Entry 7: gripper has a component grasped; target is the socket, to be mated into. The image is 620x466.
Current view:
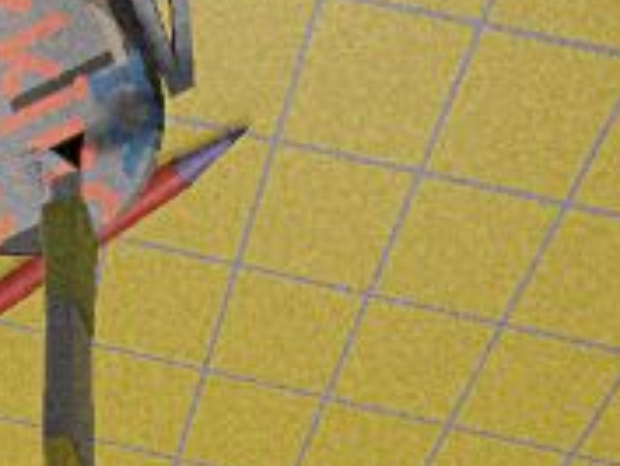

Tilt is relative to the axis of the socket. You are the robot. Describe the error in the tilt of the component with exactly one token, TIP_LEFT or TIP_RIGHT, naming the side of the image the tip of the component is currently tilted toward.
TIP_RIGHT

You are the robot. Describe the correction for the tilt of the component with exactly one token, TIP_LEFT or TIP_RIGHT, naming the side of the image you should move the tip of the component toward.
TIP_LEFT

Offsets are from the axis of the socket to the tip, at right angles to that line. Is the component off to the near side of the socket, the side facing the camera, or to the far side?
far

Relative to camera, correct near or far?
Near
